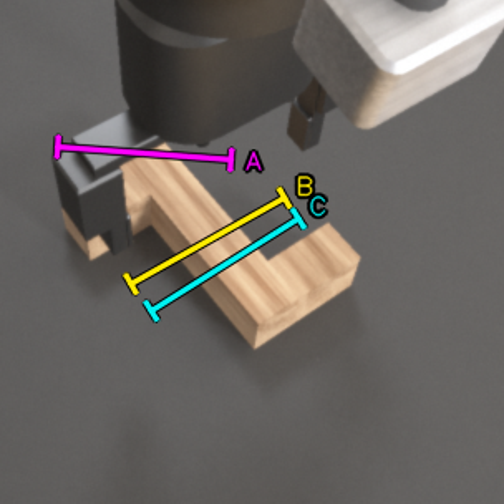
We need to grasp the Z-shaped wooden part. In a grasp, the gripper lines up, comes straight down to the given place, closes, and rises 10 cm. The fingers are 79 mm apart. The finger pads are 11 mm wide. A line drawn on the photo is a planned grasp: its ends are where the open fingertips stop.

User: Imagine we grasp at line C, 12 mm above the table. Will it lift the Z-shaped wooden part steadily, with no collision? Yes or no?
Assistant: Yes
